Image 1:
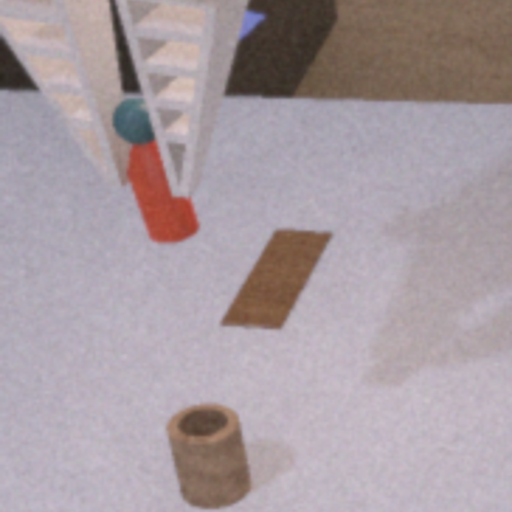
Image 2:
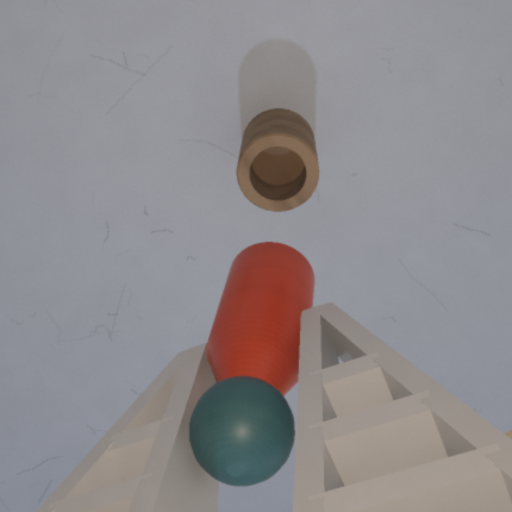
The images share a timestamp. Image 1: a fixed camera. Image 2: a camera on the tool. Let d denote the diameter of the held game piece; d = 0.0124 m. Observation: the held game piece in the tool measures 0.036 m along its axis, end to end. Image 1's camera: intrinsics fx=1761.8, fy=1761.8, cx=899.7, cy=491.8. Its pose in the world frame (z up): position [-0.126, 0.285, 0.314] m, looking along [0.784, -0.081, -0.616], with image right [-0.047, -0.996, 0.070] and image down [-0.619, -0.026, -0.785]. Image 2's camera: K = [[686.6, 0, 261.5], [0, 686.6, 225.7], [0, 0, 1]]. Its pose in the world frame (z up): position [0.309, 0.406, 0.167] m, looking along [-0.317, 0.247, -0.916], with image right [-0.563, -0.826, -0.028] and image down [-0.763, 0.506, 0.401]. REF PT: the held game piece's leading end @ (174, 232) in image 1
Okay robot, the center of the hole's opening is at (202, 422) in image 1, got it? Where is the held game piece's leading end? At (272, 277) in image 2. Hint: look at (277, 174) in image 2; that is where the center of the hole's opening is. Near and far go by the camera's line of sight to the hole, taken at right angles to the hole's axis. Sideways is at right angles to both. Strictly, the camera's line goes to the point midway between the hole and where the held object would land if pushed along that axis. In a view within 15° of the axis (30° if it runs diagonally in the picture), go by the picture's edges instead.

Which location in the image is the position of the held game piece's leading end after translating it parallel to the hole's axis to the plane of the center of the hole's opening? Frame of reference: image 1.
(213, 415)
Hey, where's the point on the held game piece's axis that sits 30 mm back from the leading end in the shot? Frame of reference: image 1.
(138, 123)
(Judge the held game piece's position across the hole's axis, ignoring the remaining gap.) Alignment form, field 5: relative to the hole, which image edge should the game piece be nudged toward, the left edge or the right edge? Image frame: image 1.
Left edge
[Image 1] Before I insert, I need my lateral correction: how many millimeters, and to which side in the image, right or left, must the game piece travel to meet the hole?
3.0 mm, left
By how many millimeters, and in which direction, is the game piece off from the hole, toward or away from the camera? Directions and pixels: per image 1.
2.7 mm away from the camera
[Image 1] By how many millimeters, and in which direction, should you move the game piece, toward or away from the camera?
2.7 mm toward the camera
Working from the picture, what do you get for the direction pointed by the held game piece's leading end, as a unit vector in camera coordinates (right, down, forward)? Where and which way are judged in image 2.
[0.12, -0.46, 0.88]
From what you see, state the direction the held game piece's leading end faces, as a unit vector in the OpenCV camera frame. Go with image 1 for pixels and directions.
[0.04, 0.78, 0.62]
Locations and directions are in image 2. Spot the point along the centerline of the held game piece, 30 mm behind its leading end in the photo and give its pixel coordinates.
(242, 426)
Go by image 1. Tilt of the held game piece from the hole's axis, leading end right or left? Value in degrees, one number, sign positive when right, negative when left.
6
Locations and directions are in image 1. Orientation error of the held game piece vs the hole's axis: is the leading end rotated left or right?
Right
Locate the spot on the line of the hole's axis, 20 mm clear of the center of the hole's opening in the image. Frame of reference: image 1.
(189, 361)
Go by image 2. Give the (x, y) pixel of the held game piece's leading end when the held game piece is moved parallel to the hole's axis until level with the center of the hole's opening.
(275, 156)
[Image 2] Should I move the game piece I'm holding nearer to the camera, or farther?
I should move it farther.
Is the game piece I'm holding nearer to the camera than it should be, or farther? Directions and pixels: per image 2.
It's nearer than it should be.
